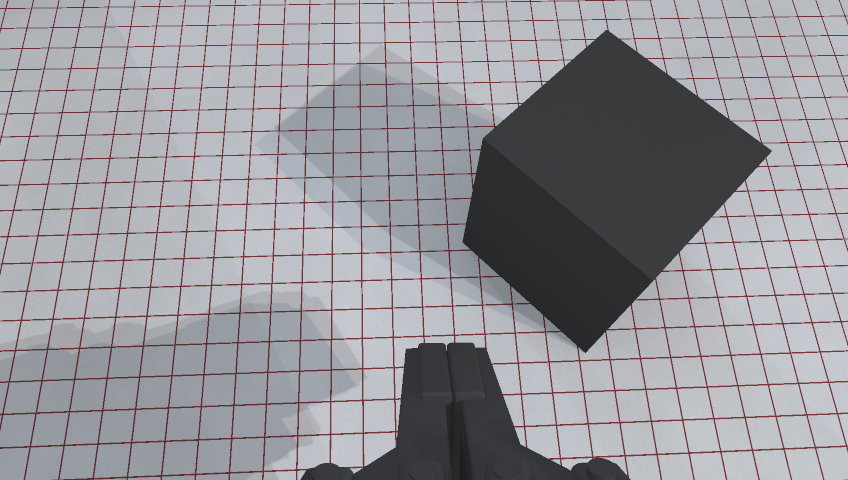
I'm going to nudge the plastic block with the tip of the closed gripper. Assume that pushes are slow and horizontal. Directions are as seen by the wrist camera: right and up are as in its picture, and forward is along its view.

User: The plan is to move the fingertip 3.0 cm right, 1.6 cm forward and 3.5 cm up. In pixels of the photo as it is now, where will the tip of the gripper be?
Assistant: (565, 232)

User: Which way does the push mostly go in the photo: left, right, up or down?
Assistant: up

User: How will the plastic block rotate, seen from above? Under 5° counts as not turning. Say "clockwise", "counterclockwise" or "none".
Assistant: none

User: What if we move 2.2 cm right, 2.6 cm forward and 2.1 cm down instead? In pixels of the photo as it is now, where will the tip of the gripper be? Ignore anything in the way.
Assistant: (526, 446)

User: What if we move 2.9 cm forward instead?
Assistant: (442, 363)

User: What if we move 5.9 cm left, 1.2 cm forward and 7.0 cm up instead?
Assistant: (197, 85)

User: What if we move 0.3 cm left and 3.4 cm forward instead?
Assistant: (432, 360)

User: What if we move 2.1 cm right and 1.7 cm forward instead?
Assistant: (527, 372)

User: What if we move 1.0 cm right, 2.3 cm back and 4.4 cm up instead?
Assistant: (500, 183)
